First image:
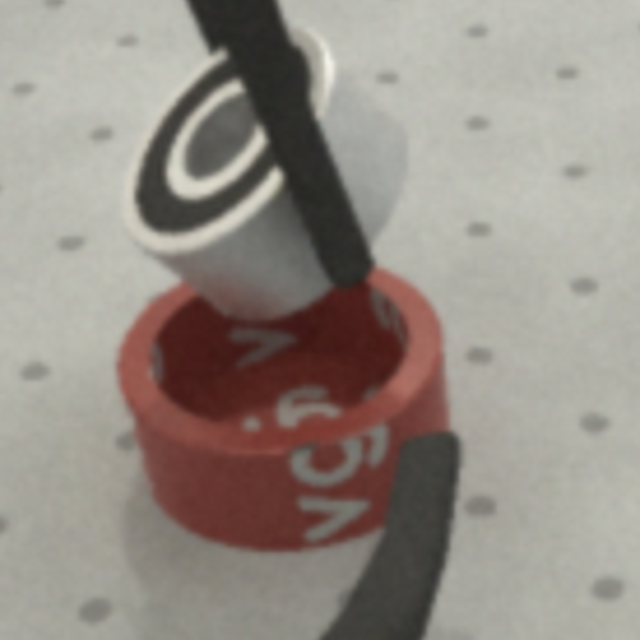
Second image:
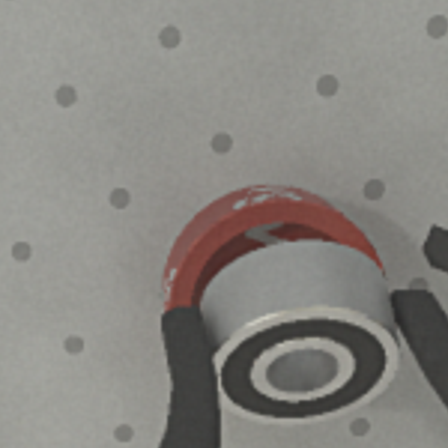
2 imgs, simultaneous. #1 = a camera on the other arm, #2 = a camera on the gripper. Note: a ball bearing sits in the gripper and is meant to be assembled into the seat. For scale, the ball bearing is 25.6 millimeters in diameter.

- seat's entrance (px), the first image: (280, 344)
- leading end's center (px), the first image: (304, 208)
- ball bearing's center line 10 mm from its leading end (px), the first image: (233, 145)
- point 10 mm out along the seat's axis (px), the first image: (266, 263)
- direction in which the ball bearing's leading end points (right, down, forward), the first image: [0.52, 0.42, 0.74]
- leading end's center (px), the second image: (292, 305)
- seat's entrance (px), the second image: (277, 309)
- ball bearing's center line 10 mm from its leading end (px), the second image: (301, 362)
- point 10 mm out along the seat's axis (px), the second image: (288, 327)
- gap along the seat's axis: 15.0 mm
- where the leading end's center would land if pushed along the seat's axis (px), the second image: (275, 279)
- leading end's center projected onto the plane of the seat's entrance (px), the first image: (323, 331)

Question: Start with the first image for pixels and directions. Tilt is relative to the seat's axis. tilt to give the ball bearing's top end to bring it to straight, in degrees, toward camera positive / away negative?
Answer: -6°

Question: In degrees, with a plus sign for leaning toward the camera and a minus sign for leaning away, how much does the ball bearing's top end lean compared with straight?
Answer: +6°

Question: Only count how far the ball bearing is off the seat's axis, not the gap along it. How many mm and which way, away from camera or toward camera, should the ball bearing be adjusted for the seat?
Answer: 1.1 mm toward the camera.

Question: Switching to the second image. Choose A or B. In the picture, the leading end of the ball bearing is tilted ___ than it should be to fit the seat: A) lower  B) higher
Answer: B

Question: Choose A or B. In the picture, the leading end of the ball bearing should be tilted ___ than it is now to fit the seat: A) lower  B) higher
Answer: A
